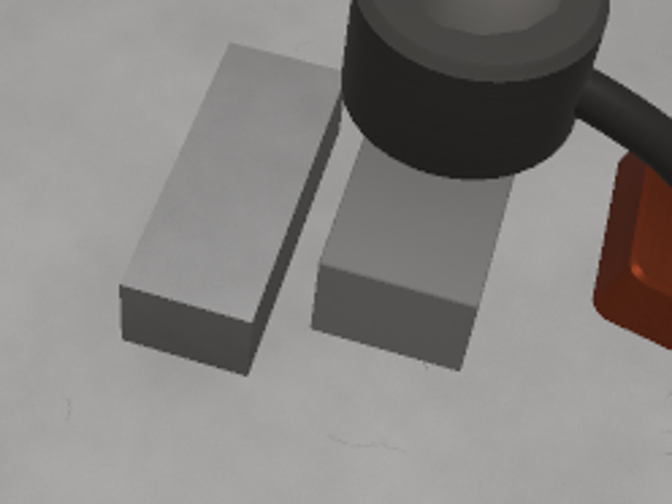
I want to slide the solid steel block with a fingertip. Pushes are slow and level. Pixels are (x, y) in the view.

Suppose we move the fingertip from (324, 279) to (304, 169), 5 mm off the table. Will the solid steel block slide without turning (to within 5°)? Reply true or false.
false
